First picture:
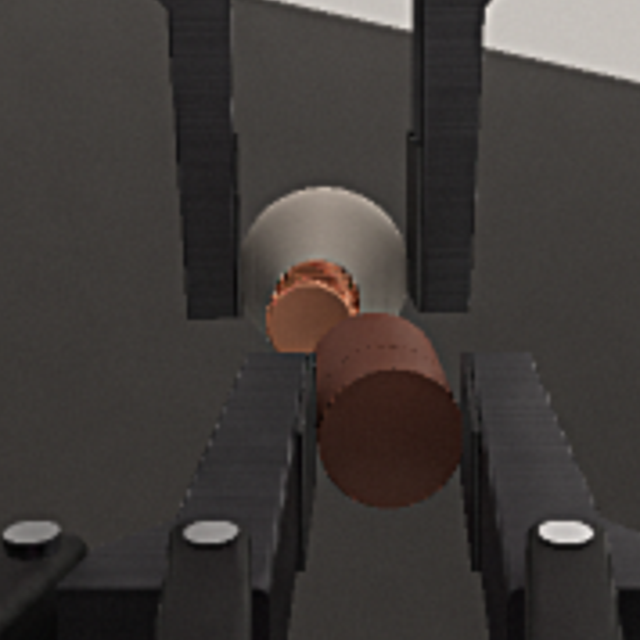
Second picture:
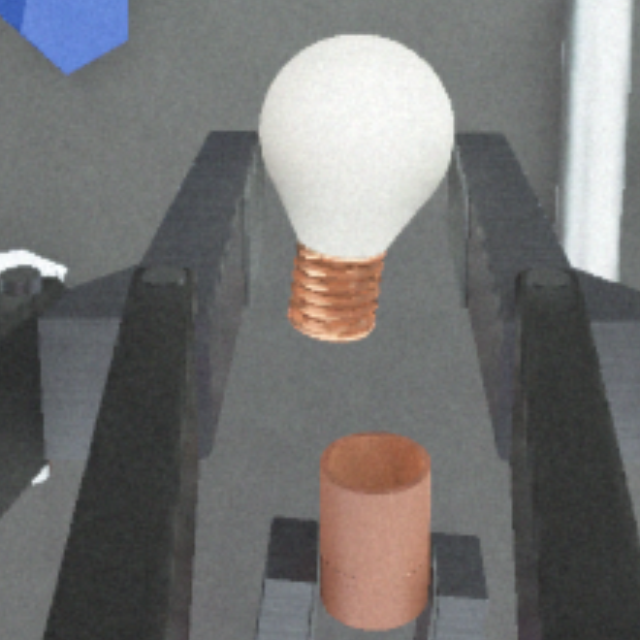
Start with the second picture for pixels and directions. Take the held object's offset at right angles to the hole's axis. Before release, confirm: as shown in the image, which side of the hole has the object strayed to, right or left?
Left
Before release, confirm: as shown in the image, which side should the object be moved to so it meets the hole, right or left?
Right
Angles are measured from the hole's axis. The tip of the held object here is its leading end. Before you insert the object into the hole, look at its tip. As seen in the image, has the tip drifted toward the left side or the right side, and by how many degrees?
The left side, 7 degrees
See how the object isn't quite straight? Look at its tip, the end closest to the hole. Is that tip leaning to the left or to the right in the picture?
Left
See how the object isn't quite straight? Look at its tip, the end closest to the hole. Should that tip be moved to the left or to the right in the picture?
Right
